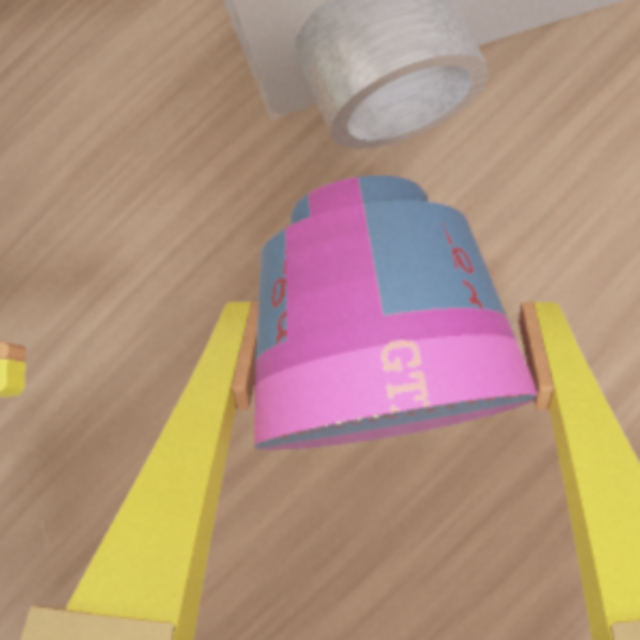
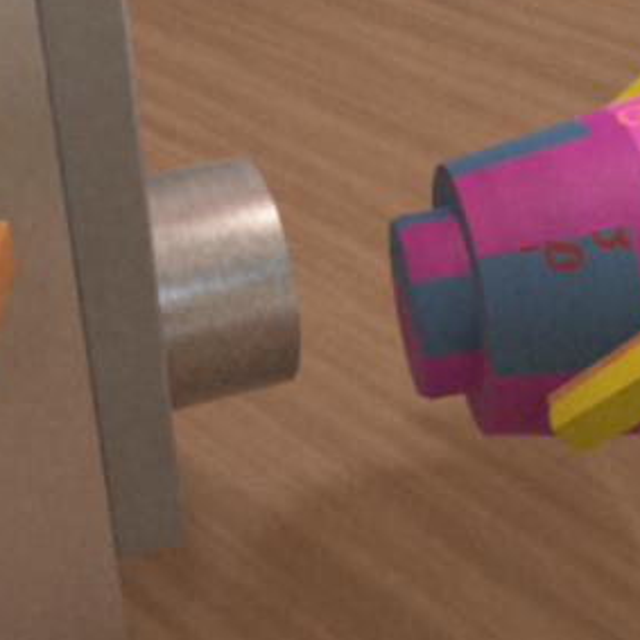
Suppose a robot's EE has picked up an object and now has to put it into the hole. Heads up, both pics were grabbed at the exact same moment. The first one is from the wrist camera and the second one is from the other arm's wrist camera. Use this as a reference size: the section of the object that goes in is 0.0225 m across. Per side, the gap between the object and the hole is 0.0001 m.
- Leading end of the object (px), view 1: x=358, y=205
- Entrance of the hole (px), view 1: x=410, y=104
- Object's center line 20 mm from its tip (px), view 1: x=378, y=324
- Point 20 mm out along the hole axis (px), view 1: x=458, y=208
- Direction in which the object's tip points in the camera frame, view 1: [-0.17, -0.95, 0.26]
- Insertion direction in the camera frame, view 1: [-0.38, -0.91, 0.18]
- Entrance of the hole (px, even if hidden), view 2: x=262, y=269
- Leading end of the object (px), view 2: x=405, y=308
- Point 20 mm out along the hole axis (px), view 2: x=408, y=236
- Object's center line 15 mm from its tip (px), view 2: x=527, y=287
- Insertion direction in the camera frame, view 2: [-0.93, 0.20, -0.32]
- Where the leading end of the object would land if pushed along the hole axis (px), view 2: x=301, y=333
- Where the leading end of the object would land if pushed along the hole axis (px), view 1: x=329, y=135
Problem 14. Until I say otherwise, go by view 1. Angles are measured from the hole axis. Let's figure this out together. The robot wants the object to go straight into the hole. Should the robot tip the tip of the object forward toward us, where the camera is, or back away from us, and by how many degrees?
Forward toward us, 6 degrees.
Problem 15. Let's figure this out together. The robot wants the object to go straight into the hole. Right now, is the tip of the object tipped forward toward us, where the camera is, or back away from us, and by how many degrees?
Back away from us, 6 degrees.
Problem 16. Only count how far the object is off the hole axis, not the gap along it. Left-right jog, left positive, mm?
-14.6 mm
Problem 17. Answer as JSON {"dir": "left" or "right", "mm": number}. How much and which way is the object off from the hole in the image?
{"dir": "left", "mm": 14.6}
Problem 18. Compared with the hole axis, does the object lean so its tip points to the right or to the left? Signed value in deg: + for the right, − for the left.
+11
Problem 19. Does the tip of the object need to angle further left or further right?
Further left
